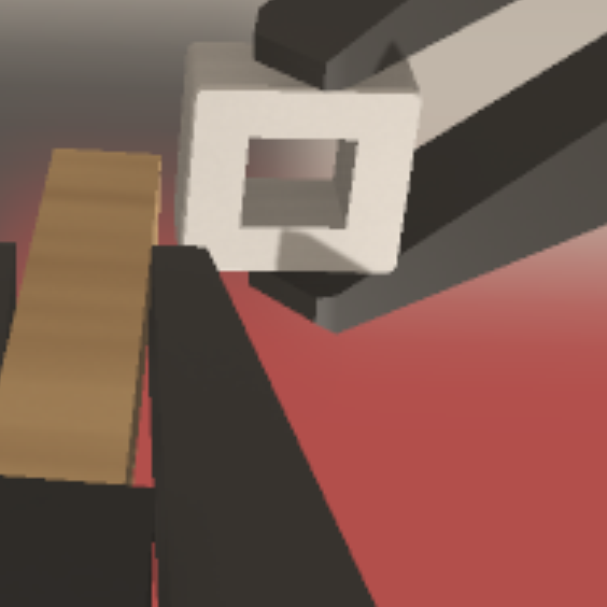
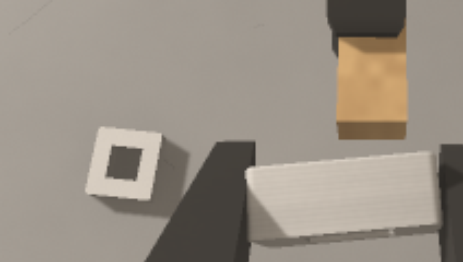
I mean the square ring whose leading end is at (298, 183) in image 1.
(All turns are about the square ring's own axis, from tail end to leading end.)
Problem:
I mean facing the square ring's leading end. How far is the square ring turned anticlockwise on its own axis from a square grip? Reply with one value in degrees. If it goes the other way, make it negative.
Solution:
-3
